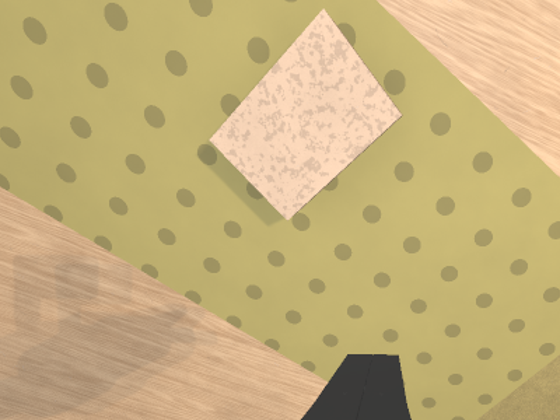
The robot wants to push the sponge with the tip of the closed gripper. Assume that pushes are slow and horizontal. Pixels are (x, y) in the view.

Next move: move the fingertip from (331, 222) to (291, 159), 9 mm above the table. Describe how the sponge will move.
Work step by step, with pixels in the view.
In the view, it goes mostly up.
The center of mass is at (309, 127).
The push's line passes left of the center of mass.
Pushing up, left of the center of mass, turns it clockwise.
Answer: It slides, and turns clockwise by about 25° (seen from above).
